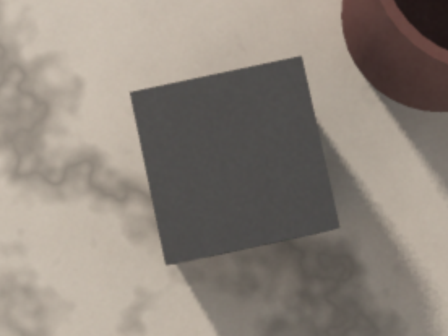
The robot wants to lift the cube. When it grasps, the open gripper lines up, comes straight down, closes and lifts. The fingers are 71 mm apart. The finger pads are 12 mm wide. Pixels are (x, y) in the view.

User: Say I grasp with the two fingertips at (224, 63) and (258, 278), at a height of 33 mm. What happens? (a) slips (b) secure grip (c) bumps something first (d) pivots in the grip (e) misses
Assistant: b
